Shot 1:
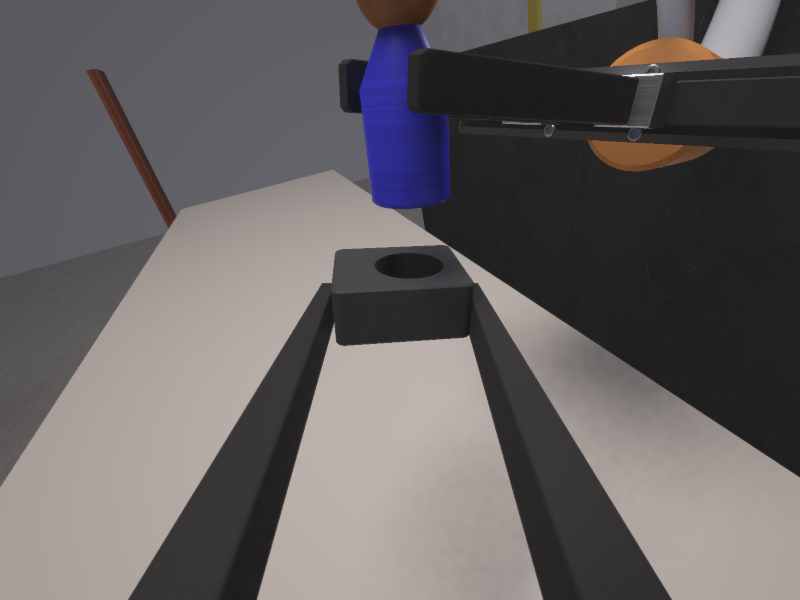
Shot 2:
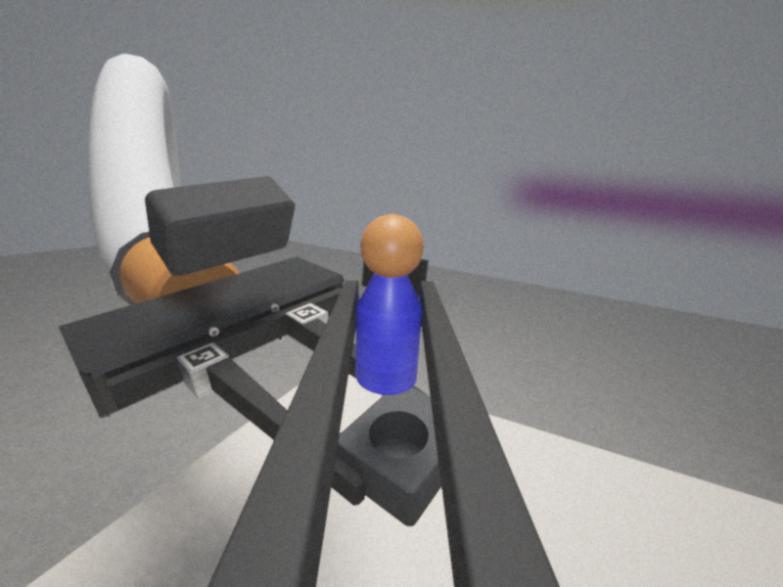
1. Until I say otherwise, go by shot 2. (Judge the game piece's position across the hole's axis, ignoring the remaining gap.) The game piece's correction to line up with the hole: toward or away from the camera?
Toward

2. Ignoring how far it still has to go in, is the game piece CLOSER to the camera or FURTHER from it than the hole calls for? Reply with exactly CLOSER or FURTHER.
FURTHER

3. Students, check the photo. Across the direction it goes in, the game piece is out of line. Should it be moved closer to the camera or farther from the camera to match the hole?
Closer

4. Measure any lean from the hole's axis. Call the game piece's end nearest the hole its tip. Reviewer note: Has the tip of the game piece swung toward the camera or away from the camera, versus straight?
The tip has swung 5° toward the camera.

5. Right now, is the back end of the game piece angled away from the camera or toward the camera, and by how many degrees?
Away from the camera, 5 degrees

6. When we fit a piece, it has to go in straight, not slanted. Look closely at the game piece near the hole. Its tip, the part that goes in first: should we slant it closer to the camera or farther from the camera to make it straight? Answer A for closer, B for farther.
B

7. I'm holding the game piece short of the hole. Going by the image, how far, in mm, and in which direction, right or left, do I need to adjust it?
4 mm, right
